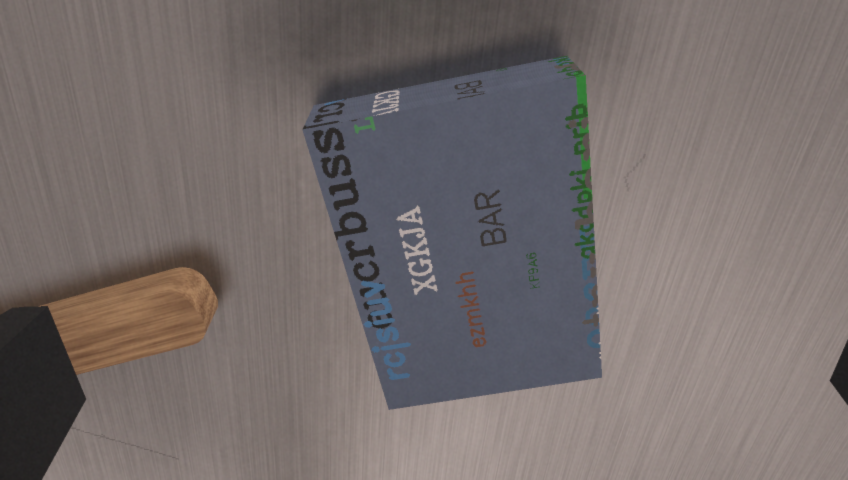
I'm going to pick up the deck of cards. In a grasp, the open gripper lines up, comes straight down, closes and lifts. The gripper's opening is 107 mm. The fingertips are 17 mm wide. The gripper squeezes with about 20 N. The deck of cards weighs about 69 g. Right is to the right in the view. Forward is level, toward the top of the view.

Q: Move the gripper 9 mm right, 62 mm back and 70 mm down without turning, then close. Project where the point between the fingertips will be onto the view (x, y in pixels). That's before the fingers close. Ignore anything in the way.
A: [469, 351]

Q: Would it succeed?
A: Yes

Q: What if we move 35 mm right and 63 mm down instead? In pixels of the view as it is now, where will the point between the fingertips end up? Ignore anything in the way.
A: [593, 163]

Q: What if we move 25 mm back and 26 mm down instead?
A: [446, 354]
